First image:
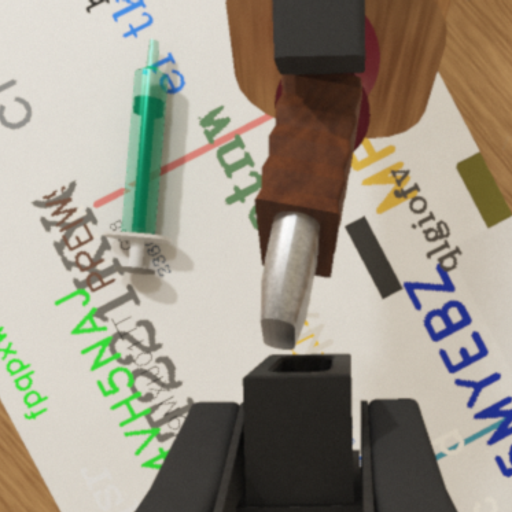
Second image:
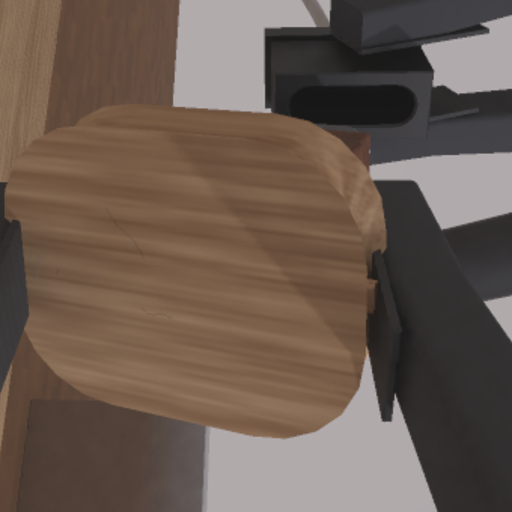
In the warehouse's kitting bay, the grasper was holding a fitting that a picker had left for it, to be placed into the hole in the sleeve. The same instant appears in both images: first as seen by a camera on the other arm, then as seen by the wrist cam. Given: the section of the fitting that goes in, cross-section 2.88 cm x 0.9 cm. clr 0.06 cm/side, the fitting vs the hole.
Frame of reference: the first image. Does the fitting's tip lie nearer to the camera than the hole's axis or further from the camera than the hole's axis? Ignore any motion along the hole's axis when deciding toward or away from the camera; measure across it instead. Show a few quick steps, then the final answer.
The first image: leading end at (278, 335), hole at (304, 362)
The second image: leading end at (316, 137), hole at (352, 107)
Let g be the gap along the axis, d the offset away from the first image's camera, and s the offset to the right in the first image
s ≈ -4.9 mm
In the first image it looks 5.6 mm out along the axis: 0.99 g + 0.1 d = 5.6
In the second image it looks -9.9 mm across the axis (right is positive): -0.98 d + 0.21 s = -9.9
Solving: g = 4.7 mm, d = 9.1 mm
Final answer: Further

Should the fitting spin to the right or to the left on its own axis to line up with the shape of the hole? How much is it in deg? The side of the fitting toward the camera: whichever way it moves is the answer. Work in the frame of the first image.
3° left

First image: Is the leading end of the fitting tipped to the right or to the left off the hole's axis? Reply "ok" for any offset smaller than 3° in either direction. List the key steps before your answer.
Leading end at (278, 335)
50 mm back along its center line: (321, 120)
If it were straight, that would be at (271, 78)
The difference has a component of 49.8 px to the right
At about 4.84 px/mm, that's 49.8 / 4.84 = 10.3 mm
Its back end leans asin(10.3 / 50) = 12° that way, so its leading end points to the left
Final answer: Left

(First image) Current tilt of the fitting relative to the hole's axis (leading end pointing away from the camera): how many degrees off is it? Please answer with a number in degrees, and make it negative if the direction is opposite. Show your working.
If it were straight, the fitting would be seen about 86° from end-on
It's seen about 106° from end-on
Its back end leans 106 - 86 = 20° further from the camera, so its leading end points nearer to the camera
Final answer: -20

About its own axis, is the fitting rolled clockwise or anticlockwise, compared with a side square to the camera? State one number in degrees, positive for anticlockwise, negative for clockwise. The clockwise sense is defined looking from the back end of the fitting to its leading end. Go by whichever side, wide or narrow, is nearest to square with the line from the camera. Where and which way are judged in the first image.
-4
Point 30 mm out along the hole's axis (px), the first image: (300, 201)
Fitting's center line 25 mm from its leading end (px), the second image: (284, 170)
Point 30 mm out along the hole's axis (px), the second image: (370, 169)
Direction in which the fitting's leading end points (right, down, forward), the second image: [0.36, -0.27, 0.89]
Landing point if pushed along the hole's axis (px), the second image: (315, 128)
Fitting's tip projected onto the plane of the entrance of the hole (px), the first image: (278, 358)

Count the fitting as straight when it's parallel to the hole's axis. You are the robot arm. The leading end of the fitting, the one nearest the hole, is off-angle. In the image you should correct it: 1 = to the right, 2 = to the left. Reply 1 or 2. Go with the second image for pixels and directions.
2

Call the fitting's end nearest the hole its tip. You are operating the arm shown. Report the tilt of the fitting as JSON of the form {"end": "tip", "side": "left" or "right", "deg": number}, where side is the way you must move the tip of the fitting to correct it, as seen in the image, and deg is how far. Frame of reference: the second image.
{"end": "tip", "side": "left", "deg": 17}
